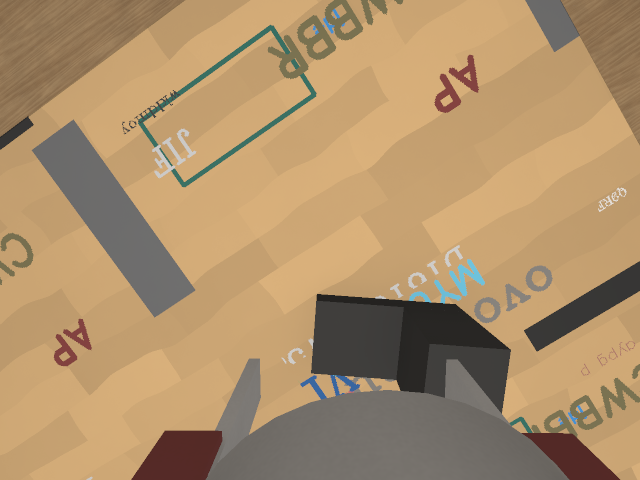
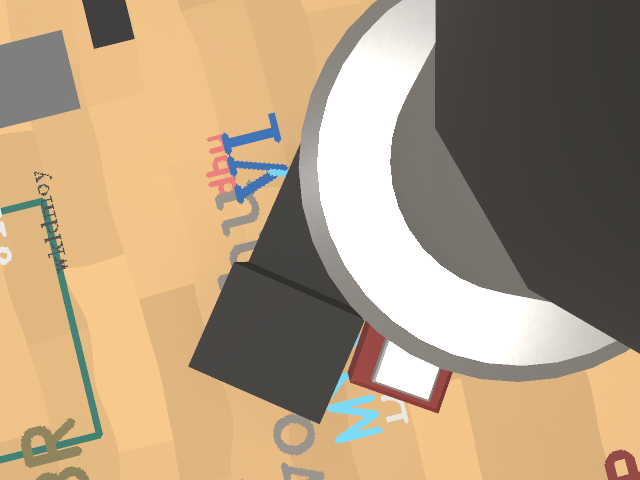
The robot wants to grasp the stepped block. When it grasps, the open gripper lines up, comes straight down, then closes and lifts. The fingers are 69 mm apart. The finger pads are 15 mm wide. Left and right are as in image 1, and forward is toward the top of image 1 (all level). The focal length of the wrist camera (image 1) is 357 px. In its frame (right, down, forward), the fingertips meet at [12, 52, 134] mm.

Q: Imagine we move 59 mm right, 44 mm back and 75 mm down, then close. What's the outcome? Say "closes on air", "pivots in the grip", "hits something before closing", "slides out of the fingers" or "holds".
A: holds

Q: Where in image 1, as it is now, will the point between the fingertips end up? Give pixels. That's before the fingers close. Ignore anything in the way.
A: [441, 384]

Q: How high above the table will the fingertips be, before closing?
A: 40 mm

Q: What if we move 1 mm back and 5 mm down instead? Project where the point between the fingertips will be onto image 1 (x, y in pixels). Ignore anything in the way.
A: [351, 372]

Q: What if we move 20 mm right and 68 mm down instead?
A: [379, 316]
